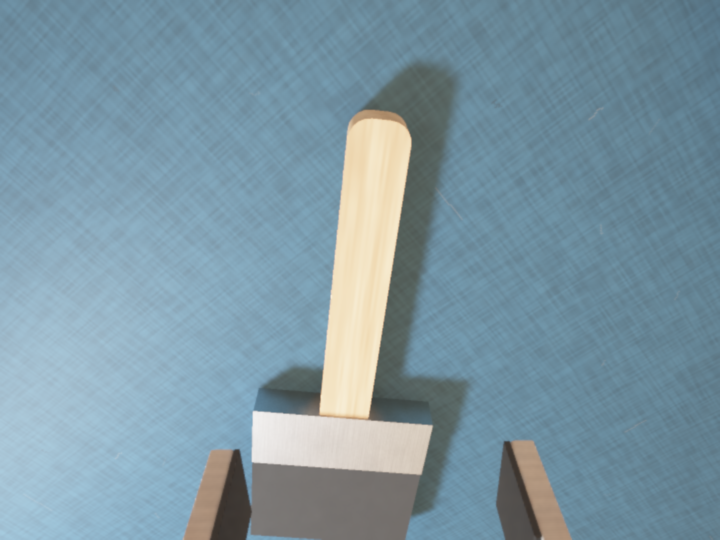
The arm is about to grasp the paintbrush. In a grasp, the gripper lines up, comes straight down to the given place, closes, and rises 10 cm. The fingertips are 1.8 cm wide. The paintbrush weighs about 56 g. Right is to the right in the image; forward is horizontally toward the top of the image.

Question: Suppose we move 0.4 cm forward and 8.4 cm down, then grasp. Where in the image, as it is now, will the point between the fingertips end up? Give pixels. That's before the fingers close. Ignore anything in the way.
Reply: (364, 261)

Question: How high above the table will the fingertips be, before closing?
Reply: 0.4 cm

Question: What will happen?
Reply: It's held firmly, and lifts cleanly.
